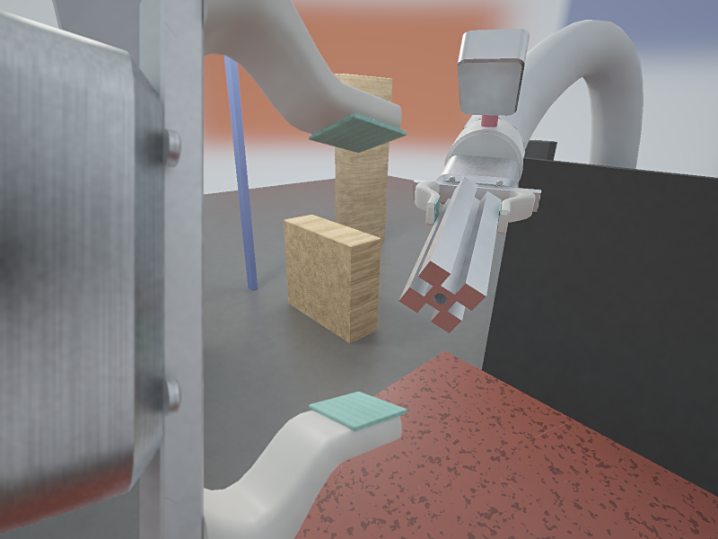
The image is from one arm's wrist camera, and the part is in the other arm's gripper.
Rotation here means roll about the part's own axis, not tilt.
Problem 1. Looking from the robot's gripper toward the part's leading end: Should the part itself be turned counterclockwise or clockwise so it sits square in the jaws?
Clockwise
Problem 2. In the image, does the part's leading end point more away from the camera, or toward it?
Toward
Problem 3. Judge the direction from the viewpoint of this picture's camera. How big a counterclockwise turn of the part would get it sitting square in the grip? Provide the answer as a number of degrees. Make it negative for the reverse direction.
29
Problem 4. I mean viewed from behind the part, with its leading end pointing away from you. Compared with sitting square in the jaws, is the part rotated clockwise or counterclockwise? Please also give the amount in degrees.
29° counterclockwise
